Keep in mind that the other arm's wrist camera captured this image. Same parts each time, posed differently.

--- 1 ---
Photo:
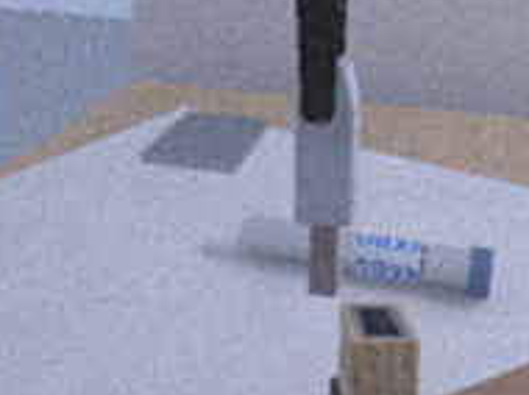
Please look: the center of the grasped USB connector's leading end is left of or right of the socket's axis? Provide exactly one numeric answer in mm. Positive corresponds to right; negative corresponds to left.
-8.2
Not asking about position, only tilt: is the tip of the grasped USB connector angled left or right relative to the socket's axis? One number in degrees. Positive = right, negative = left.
0
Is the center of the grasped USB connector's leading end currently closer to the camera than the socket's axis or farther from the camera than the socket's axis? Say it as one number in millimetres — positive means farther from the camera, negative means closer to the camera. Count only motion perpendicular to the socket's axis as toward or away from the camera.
5.5
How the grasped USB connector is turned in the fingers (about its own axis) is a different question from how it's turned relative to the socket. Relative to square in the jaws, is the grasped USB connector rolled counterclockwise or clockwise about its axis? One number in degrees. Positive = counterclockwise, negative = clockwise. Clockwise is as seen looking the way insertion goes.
0
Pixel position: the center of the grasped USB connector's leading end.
[325, 282]
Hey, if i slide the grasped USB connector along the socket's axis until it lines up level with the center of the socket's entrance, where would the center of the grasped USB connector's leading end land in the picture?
[324, 306]

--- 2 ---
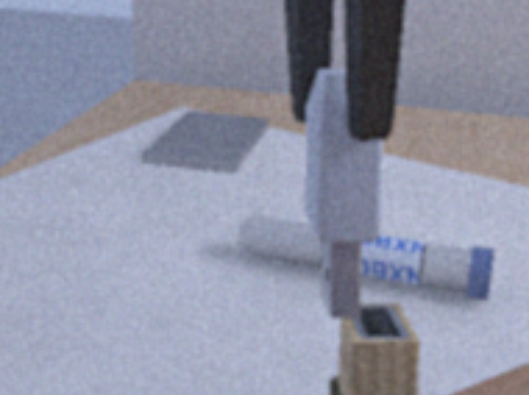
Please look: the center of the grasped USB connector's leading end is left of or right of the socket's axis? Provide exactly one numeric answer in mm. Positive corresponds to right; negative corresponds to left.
-5.8
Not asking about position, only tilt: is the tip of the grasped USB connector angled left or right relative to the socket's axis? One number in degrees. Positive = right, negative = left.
0
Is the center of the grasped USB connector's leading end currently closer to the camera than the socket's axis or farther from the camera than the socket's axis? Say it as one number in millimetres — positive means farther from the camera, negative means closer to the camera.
-1.0
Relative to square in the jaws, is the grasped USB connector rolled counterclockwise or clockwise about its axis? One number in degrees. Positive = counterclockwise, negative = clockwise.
-15
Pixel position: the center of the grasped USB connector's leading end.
[338, 305]
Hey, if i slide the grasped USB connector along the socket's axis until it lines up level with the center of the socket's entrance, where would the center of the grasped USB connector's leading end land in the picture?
[338, 321]

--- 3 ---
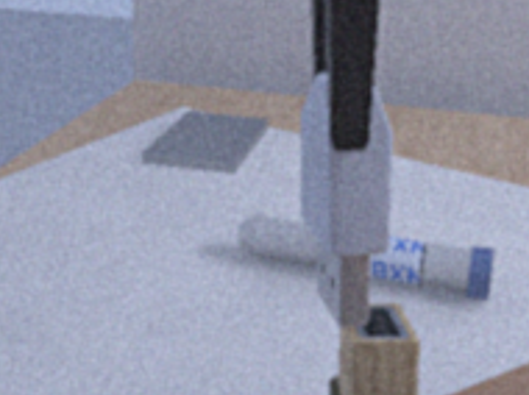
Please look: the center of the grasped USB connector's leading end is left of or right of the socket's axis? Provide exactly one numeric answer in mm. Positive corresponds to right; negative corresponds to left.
-5.4
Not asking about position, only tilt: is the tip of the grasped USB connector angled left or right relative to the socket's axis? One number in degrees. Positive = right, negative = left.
0
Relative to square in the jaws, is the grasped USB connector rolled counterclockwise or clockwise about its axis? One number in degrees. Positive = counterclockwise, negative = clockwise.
10
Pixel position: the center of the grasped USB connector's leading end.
[341, 308]
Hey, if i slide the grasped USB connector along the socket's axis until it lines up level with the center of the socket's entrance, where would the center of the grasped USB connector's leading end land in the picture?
[341, 320]

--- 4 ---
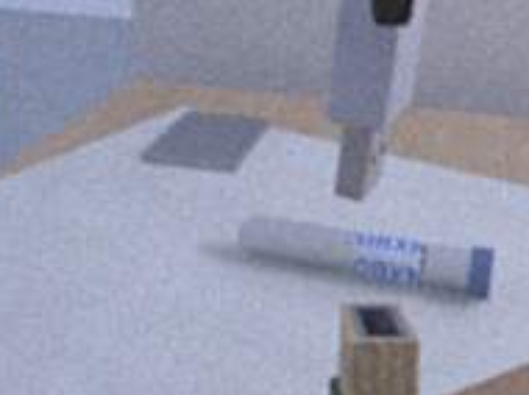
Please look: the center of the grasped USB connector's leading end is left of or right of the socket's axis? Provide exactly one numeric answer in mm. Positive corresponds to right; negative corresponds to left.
-3.2
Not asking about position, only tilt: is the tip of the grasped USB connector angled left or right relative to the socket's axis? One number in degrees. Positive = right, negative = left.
-7
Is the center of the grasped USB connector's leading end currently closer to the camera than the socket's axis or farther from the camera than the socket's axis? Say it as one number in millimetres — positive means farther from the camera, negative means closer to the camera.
3.3
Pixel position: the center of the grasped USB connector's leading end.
[358, 185]
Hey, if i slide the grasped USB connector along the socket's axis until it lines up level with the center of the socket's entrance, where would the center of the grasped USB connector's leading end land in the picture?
[356, 312]

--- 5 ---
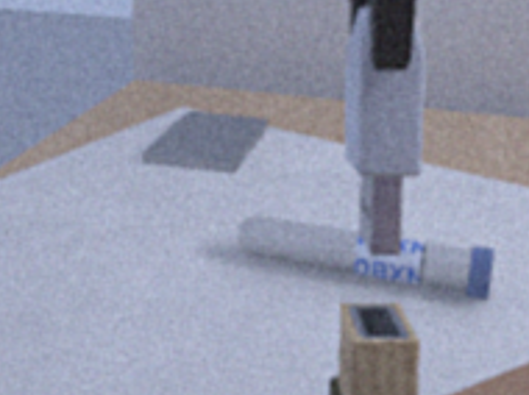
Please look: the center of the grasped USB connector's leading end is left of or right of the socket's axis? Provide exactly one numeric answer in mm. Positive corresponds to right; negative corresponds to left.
0.0
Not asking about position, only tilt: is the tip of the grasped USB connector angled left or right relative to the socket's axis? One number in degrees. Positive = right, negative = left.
0
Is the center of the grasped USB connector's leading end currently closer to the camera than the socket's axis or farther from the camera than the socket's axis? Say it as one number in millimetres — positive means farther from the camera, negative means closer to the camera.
0.0
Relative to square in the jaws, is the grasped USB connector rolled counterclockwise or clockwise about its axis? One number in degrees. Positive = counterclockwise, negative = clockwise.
0
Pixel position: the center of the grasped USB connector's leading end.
[379, 245]
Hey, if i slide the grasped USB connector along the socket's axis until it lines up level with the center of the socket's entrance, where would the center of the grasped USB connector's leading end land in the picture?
[377, 321]

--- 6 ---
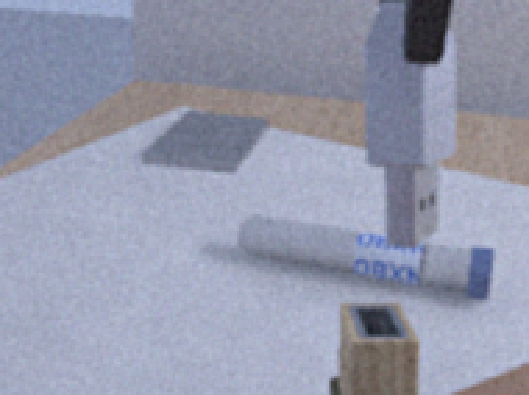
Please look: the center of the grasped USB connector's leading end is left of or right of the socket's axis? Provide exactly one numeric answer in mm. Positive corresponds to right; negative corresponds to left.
5.0
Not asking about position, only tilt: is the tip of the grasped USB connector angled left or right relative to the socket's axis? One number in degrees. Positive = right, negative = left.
2
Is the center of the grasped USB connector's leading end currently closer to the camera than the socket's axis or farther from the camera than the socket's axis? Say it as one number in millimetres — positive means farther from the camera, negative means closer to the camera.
1.9
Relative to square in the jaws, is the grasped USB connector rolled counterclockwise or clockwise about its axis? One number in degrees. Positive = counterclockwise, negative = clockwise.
-29
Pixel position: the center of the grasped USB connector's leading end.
[412, 238]
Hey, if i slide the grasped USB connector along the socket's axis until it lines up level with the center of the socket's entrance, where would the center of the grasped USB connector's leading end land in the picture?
[410, 319]

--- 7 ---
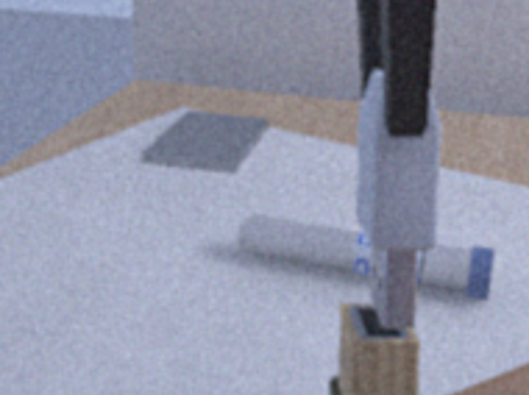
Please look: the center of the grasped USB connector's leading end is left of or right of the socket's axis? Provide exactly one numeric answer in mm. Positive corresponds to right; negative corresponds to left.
2.1
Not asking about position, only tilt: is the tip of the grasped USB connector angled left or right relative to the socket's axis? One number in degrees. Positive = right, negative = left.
0
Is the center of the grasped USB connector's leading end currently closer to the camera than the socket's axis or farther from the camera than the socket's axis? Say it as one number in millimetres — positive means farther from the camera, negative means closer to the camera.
-3.4
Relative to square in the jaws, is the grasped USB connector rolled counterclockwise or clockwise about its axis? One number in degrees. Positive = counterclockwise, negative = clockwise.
0
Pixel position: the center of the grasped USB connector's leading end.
[391, 313]
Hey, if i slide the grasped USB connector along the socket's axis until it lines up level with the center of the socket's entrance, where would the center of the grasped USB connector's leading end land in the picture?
[391, 330]

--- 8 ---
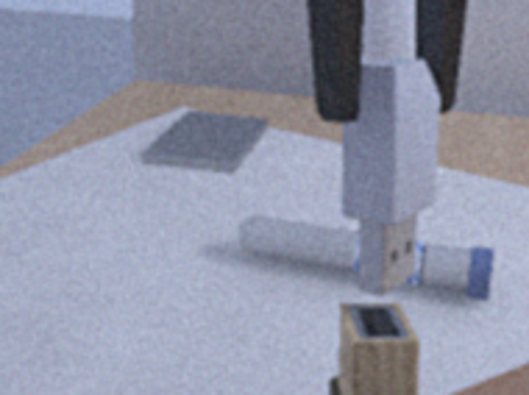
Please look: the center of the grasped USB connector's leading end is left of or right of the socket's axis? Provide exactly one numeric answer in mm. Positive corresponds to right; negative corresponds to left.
1.4
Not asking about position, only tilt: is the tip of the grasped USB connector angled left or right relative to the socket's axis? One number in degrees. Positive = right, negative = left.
0
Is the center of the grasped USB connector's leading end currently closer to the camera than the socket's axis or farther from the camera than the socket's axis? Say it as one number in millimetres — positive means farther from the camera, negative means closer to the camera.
7.5
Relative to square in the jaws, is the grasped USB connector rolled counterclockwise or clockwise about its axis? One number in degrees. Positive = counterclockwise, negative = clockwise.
17
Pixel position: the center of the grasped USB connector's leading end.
[387, 282]
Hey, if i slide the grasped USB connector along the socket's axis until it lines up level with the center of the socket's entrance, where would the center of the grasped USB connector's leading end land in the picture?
[386, 305]
